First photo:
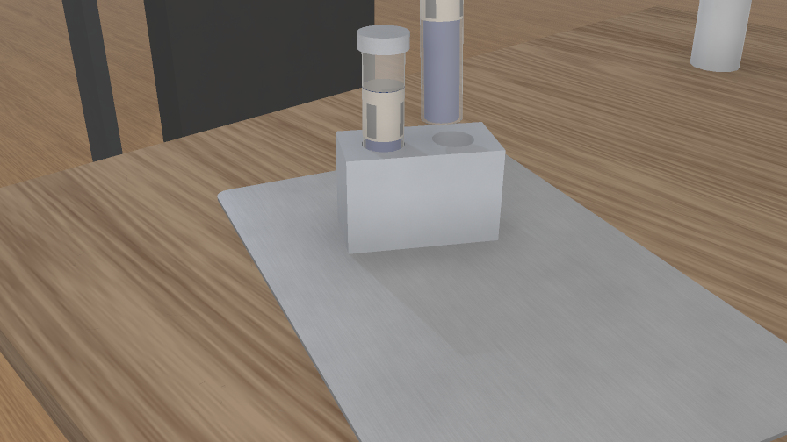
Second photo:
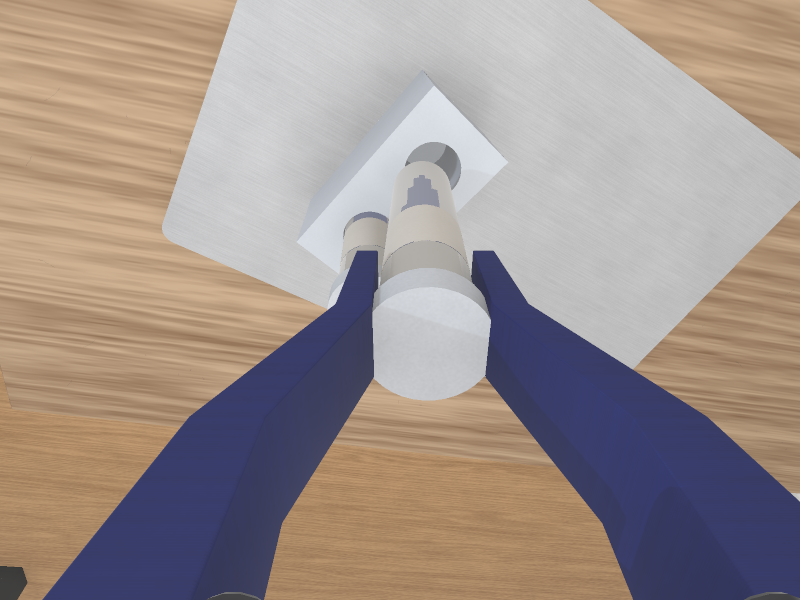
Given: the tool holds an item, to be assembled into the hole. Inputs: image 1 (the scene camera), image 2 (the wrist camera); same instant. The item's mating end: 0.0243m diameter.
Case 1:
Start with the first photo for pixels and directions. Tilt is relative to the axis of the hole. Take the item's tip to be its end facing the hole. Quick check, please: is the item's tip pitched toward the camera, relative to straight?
Yes

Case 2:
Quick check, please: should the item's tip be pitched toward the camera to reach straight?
No

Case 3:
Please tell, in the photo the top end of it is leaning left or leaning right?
left

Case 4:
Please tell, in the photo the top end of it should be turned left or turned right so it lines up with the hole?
right
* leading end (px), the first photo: (441, 120)
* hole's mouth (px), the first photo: (453, 138)
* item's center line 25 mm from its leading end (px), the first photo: (441, 78)
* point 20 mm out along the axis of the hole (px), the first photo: (454, 107)
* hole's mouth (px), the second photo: (432, 171)
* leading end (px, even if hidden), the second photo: (421, 189)
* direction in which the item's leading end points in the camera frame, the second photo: [0.03, -0.48, 0.88]
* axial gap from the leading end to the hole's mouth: 12 mm
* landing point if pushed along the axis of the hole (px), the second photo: (419, 180)
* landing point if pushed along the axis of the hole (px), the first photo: (441, 138)

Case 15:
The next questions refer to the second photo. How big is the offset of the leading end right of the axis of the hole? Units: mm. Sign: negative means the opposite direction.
-7

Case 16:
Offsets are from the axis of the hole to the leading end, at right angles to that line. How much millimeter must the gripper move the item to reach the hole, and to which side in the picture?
7 mm to the right
